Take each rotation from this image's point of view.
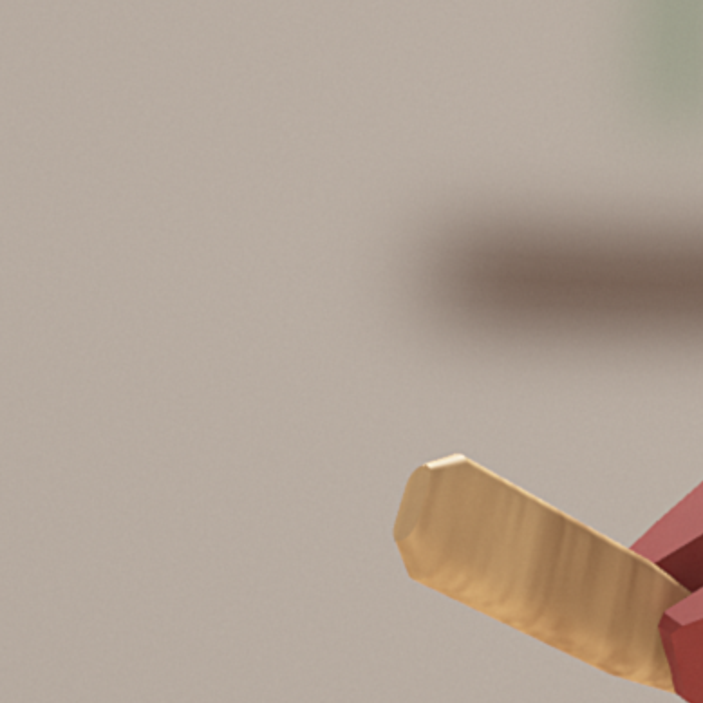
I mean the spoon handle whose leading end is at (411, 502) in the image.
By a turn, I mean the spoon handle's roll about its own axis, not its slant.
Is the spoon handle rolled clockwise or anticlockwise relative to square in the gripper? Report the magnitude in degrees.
anticlockwise, 29.9°
